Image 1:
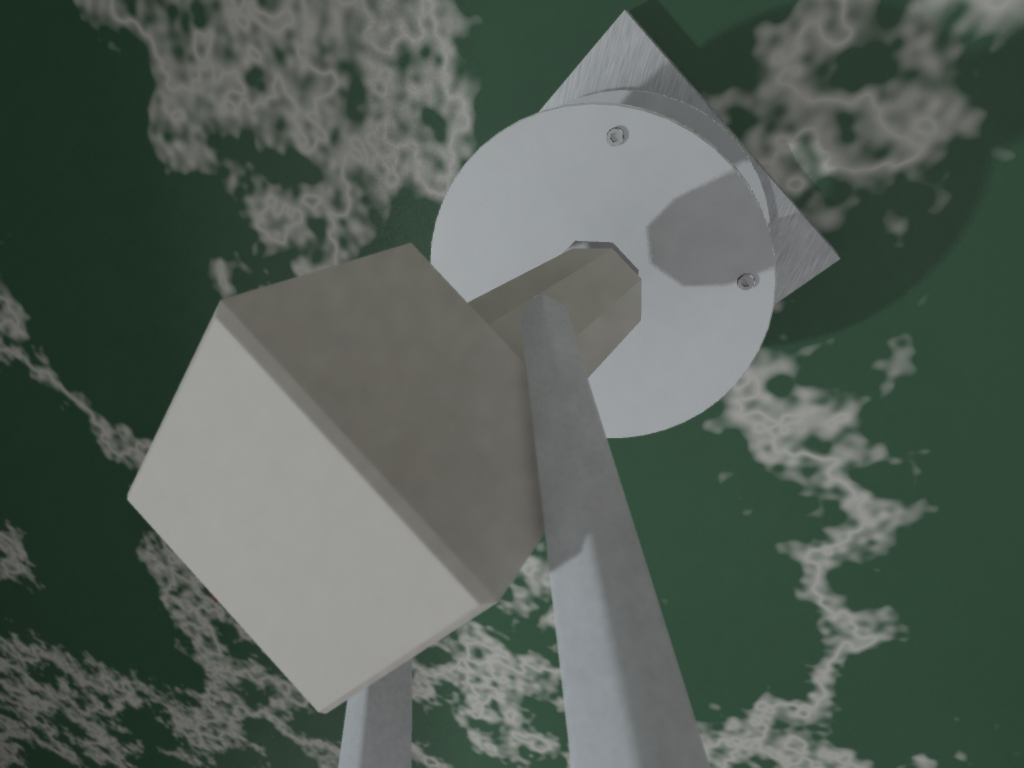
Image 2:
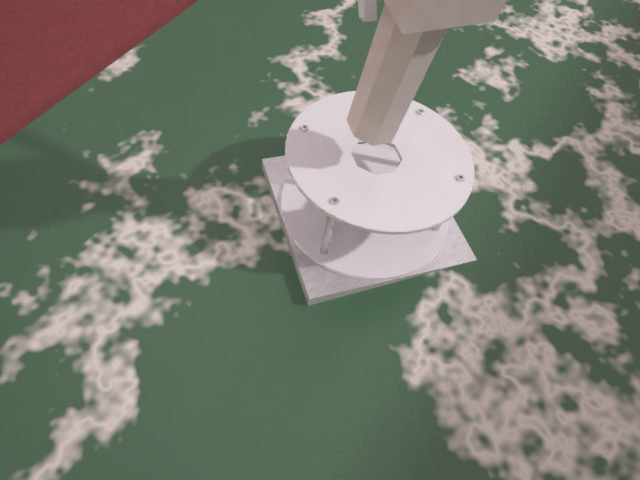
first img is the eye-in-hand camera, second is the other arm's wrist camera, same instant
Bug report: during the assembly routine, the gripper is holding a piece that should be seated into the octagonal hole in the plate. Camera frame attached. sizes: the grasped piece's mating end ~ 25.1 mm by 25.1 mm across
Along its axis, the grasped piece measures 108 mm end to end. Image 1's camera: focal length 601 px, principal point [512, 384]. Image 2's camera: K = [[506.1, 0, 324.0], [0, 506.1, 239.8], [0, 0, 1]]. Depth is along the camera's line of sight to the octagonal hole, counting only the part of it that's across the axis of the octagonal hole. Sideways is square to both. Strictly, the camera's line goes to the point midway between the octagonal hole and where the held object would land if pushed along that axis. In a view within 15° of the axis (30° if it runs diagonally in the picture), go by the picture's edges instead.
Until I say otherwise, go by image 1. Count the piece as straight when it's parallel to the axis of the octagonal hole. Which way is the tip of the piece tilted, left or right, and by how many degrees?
Right, 9 degrees
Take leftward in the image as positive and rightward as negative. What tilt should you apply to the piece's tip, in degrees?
9°
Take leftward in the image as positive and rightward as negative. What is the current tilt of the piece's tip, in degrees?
-9°
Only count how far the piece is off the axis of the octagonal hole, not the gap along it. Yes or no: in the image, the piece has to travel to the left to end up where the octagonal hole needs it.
Yes
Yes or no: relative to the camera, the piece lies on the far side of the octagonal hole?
No
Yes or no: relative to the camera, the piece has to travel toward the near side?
No
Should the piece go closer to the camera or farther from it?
Farther
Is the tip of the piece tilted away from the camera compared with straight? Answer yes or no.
yes
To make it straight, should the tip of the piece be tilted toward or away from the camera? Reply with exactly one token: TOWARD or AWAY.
TOWARD
